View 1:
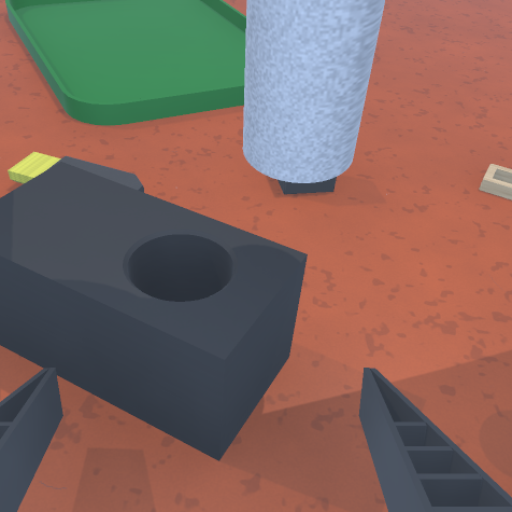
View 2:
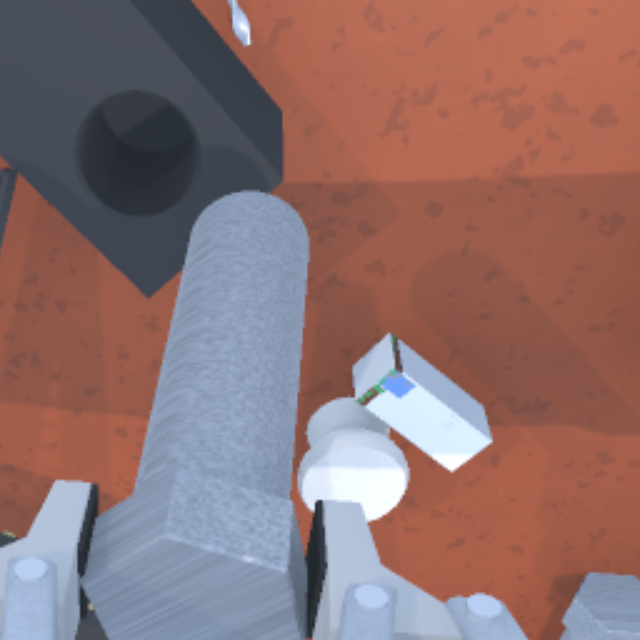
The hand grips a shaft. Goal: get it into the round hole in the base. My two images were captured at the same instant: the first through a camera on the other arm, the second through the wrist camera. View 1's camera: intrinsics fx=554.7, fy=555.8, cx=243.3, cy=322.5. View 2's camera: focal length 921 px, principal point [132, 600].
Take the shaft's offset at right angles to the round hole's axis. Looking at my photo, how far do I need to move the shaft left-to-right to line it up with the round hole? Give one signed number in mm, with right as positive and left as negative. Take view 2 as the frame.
-28.5 mm

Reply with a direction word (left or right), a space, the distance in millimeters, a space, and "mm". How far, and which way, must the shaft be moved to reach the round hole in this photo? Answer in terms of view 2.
left 28.5 mm

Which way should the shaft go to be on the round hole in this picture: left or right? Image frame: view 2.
left

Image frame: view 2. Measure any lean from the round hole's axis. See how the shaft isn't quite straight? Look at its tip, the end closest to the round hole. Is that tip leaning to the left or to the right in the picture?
Right

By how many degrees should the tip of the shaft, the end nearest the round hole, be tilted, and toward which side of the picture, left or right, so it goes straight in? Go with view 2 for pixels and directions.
3° to the left

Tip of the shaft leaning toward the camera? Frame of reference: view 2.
Yes

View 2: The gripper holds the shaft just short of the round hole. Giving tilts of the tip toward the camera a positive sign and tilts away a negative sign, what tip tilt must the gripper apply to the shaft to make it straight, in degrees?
-5°

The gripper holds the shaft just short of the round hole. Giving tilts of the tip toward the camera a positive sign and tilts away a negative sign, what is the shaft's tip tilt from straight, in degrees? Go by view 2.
+5°

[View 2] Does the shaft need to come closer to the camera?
Yes.
